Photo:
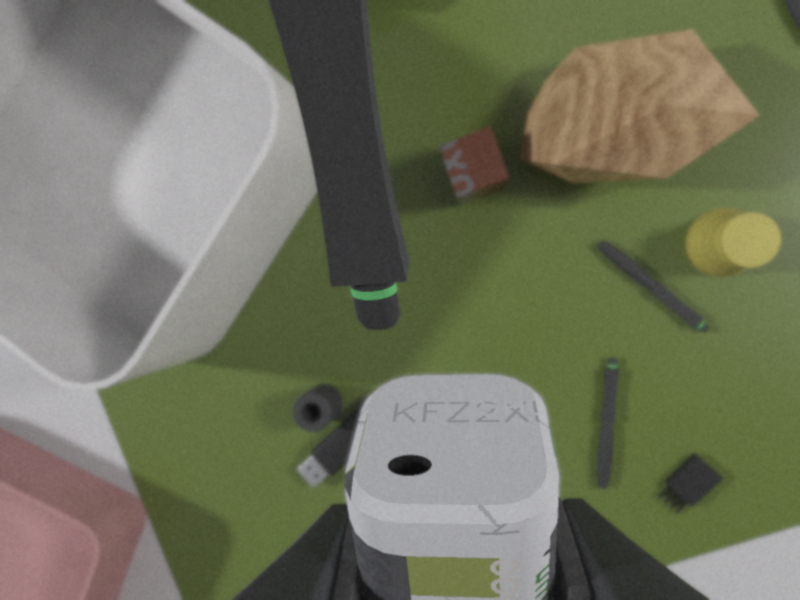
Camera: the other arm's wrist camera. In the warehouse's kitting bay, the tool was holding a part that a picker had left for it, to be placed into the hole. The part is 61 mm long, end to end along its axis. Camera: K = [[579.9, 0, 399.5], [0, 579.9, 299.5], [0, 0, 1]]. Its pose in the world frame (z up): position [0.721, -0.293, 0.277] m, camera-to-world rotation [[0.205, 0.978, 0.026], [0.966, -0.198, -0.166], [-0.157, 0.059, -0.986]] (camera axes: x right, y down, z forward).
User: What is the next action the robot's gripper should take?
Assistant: Tilt the part's back end 3 deg to the right and 8 deg further from the camera, pivoting on its tip. Shift the part 1.3 mm to the right and 1.2 mm nearer to the camera. Then slide it straight in.

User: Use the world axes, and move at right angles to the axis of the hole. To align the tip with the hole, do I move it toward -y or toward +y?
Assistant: +y

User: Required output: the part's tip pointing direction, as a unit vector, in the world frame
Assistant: [0.84, -0.13, -0.52]

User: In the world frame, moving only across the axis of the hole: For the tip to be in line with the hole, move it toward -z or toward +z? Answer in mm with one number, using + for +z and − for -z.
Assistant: +0.8

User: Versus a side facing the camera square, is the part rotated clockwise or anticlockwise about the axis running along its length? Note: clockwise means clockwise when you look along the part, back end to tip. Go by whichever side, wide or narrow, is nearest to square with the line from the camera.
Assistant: Clockwise

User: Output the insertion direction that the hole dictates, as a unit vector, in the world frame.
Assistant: [0.90, -0.17, -0.40]

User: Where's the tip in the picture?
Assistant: x=380, y=323

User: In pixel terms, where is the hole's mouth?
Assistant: x=409, y=465

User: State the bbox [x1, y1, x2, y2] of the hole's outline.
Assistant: [387, 454, 431, 476]

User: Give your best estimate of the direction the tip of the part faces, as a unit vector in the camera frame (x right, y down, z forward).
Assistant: [0.13, 0.82, 0.56]

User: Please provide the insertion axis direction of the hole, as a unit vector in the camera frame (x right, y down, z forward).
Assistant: [0.09, 0.89, 0.44]

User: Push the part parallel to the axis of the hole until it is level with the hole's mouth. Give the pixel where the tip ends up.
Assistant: x=395, y=458

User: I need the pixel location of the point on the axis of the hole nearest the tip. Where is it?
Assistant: x=395, y=328
